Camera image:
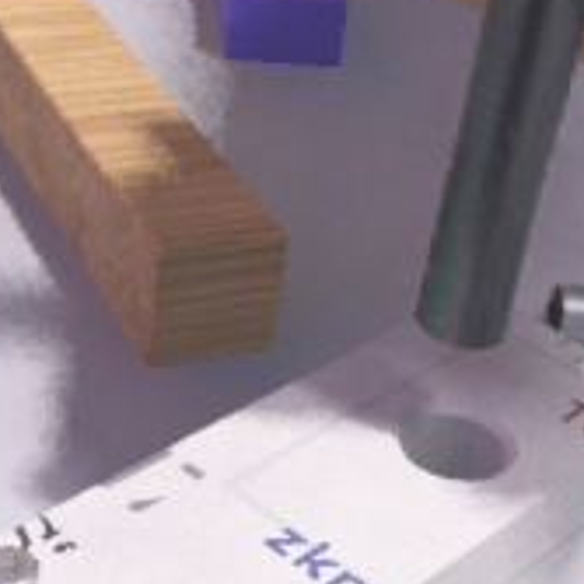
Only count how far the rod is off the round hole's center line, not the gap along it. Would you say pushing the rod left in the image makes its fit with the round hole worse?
Yes
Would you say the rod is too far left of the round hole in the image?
Yes
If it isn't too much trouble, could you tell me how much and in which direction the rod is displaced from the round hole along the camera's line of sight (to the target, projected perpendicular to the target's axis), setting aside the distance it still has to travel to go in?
2.8 mm away from the camera
